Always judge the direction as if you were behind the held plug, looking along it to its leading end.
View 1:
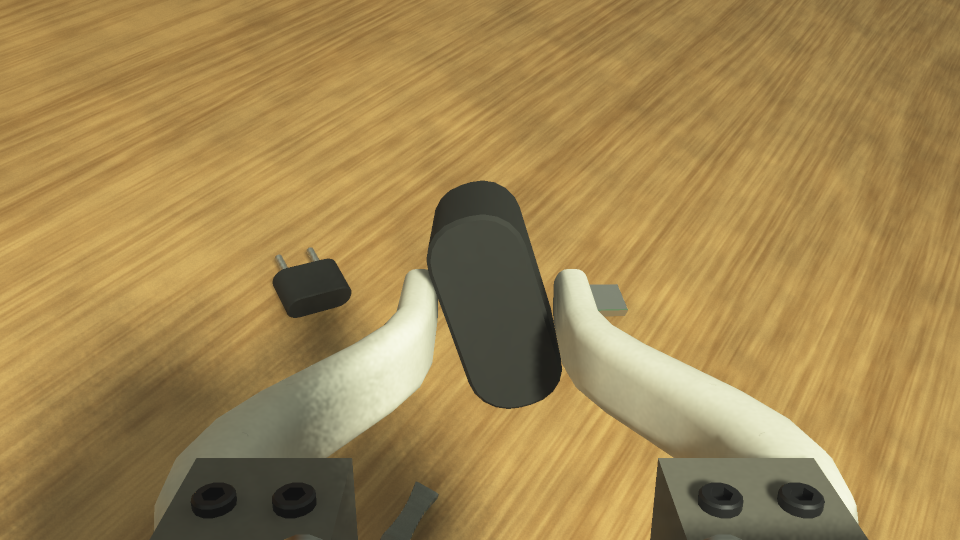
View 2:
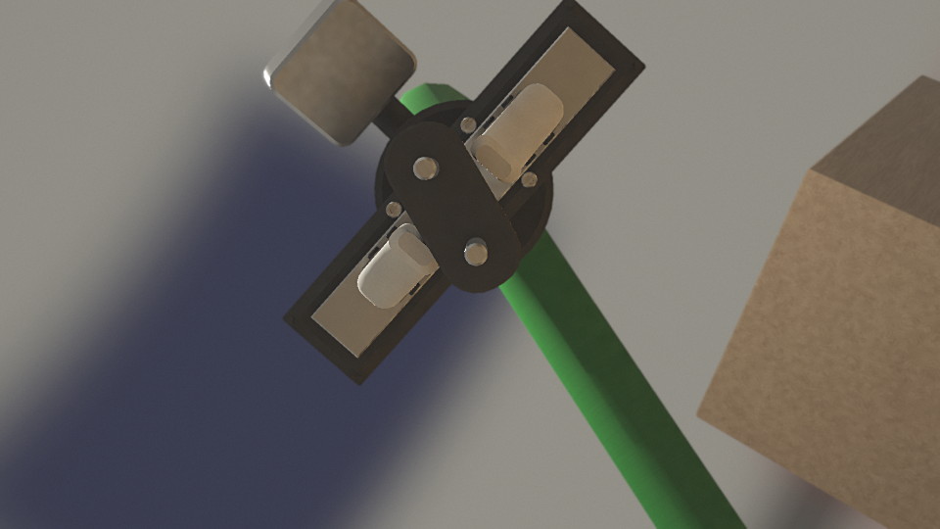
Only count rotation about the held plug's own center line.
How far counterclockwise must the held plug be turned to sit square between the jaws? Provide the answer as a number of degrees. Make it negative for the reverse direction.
-17
